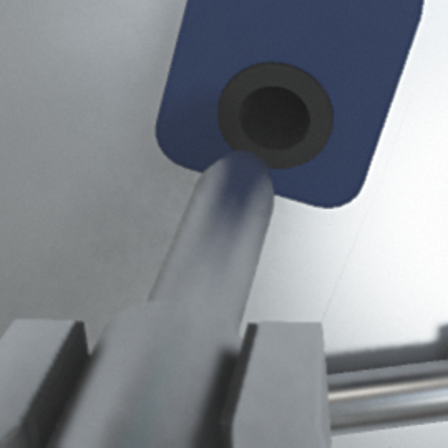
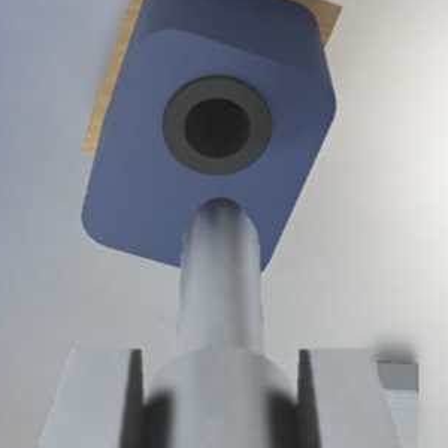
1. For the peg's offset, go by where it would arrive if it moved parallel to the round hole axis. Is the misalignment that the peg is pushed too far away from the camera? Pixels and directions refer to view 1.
No
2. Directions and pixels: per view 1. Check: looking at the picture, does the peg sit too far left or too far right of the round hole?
Too far left
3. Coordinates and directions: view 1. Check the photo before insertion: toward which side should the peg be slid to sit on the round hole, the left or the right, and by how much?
The right, 2 mm
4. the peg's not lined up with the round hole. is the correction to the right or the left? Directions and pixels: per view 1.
to the right
